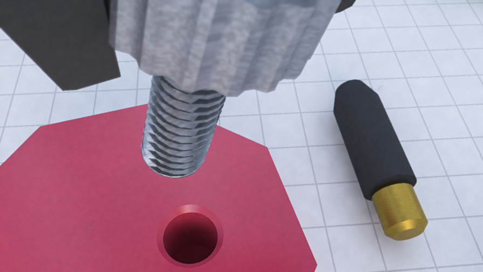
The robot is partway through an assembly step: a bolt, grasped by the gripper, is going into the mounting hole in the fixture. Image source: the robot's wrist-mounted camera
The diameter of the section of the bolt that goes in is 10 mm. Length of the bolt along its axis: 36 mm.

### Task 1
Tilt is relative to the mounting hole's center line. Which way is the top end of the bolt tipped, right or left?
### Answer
It's tipped right.
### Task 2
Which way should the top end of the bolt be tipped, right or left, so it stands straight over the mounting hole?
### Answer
It should be tipped left.
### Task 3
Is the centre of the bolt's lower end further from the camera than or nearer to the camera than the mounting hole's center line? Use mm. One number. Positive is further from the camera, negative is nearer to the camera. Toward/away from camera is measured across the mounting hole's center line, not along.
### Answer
4
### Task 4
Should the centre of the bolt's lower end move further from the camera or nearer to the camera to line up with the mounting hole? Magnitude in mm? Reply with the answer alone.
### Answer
nearer, 4 mm
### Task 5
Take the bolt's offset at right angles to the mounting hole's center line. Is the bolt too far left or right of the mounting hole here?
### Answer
left
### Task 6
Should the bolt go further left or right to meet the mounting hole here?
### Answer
right
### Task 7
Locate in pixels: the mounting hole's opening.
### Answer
(190, 234)
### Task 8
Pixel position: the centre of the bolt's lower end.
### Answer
(172, 152)
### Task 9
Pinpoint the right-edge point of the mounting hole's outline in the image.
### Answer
(217, 230)
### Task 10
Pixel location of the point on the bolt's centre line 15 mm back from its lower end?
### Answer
(190, 85)
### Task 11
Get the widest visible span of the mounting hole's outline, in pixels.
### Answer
56 px
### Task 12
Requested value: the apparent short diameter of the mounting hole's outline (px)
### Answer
51 px
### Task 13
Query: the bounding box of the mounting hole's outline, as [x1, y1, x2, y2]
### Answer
[162, 209, 217, 261]
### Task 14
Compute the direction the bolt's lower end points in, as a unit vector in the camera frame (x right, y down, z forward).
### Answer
[-0.26, 0.60, 0.76]
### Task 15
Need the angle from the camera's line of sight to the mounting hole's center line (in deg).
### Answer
23 degrees
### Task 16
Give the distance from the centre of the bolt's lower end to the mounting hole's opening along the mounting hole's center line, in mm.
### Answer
22 mm
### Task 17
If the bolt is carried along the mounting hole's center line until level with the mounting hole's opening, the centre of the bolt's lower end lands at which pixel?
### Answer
(182, 215)
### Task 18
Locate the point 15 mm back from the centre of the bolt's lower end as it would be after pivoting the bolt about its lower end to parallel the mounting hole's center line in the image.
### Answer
(162, 86)
